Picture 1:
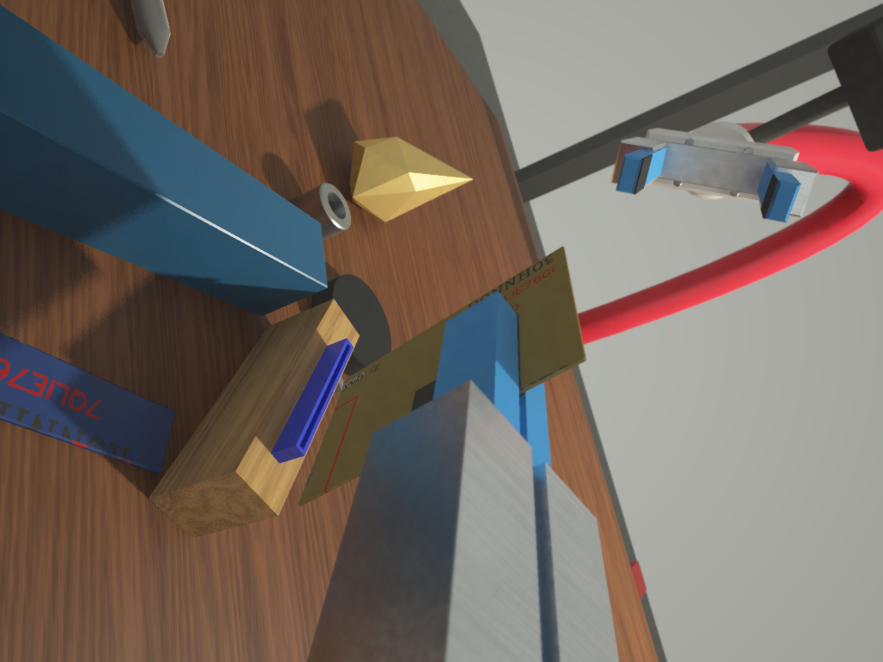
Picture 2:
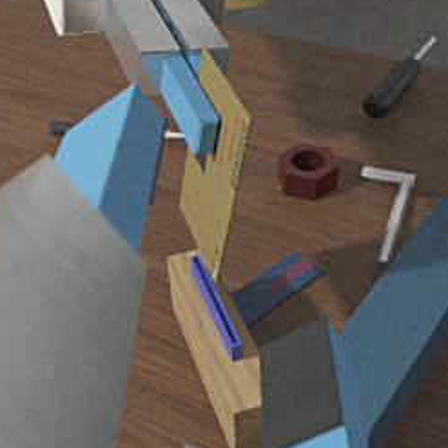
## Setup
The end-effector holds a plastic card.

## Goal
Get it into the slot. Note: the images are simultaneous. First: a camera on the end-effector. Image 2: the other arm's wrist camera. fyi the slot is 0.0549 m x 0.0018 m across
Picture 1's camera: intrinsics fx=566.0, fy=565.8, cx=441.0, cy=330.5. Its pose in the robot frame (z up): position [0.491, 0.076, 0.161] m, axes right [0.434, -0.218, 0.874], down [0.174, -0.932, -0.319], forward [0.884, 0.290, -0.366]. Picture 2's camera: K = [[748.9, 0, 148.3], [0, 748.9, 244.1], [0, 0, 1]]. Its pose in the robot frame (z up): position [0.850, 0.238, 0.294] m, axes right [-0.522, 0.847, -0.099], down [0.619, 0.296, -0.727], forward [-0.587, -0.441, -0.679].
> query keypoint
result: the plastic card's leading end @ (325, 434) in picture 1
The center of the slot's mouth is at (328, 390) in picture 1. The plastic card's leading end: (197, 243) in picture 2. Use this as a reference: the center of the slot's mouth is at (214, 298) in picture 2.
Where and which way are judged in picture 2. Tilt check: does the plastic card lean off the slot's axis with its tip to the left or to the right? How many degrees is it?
Left, 11 degrees

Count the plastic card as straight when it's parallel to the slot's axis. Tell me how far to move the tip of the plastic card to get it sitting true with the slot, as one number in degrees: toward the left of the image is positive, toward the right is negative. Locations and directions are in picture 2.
-11°

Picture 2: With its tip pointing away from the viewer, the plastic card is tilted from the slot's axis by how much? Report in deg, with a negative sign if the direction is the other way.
0

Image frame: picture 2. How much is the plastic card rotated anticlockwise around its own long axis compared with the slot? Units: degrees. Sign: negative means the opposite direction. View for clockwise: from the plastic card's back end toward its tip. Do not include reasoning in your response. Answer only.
0

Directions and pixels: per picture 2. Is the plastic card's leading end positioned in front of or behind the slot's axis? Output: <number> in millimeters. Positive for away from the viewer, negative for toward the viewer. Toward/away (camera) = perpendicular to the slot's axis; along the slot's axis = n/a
+25.8

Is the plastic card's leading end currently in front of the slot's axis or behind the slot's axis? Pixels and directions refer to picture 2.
Behind
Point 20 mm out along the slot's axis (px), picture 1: (375, 373)
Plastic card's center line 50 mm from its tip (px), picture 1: (456, 360)
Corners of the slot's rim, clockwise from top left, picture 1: (347, 343), (350, 347), (304, 448), (300, 444)
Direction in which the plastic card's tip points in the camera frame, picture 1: [-0.78, 0.47, 0.40]
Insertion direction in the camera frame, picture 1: [-0.87, 0.32, 0.37]
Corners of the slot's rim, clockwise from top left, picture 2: (194, 259), (197, 258), (237, 341), (233, 342)
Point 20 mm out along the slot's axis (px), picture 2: (212, 266)
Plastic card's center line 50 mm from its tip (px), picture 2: (212, 155)
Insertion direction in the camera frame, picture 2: [0.10, 0.73, 0.68]
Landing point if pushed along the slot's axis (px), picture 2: (198, 258)
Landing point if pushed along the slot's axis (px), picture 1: (300, 442)

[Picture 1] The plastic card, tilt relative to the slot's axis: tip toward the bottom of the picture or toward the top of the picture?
Down

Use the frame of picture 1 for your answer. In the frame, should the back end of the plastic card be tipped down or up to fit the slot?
down

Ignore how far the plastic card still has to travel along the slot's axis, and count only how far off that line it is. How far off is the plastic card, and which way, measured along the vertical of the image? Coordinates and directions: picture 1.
13.5 mm toward the bottom

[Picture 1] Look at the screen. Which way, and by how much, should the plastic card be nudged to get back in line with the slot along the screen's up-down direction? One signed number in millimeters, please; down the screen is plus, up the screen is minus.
-13.5 mm
